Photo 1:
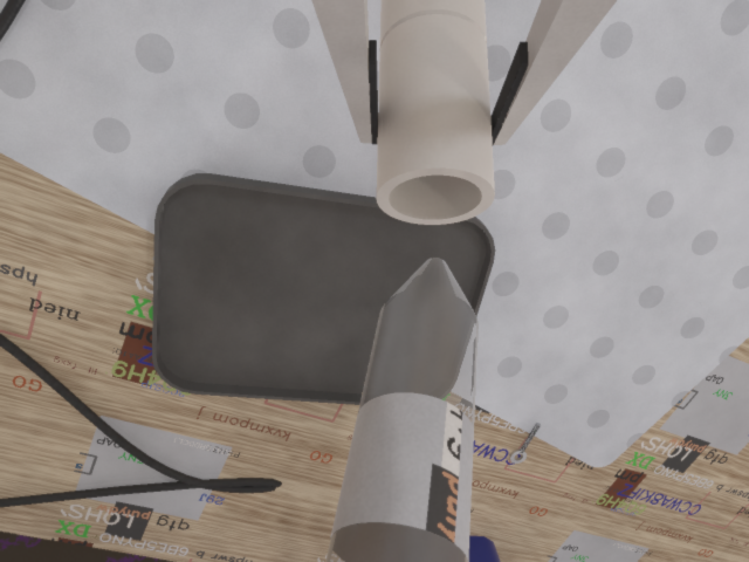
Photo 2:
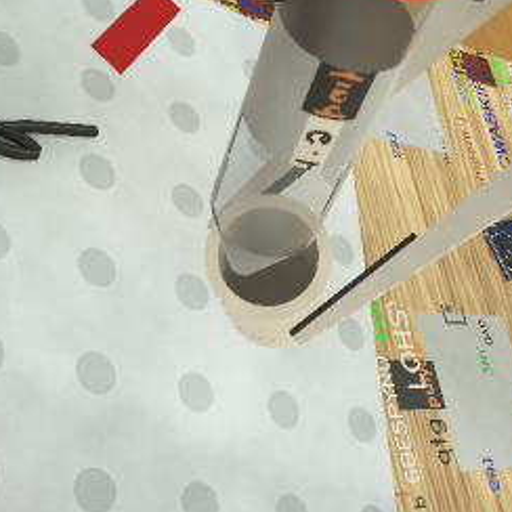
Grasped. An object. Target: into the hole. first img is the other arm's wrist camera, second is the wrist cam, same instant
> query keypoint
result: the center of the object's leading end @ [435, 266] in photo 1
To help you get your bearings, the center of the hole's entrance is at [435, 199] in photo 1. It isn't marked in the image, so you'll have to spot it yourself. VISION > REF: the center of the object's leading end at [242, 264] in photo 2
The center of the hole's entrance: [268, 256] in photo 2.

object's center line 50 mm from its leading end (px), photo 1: [414, 427]
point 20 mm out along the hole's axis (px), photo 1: [436, 270]
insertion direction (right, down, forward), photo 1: [0.02, -0.95, 0.32]
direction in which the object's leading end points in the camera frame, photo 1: [0.16, -0.68, 0.71]
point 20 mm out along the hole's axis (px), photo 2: [265, 239]
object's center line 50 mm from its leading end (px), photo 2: [304, 118]
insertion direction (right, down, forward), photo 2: [0.02, 0.17, 0.98]
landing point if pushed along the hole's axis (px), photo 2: [246, 276]
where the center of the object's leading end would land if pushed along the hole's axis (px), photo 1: [435, 211]

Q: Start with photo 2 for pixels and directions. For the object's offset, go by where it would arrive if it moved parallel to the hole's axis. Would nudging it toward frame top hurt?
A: No

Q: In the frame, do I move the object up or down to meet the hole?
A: up

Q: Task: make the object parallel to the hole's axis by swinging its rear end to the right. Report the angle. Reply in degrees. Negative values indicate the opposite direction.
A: -16

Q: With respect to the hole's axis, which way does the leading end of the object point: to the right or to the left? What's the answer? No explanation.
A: left

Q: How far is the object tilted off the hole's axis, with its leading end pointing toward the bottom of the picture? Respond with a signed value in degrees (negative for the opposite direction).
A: +23

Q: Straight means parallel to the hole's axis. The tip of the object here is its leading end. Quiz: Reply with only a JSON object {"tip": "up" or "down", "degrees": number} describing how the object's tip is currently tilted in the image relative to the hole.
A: {"tip": "down", "degrees": 23}

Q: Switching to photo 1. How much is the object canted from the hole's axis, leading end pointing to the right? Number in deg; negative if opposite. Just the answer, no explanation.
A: +5

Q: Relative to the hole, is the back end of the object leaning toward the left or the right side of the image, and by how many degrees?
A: Toward the left side, 5 degrees
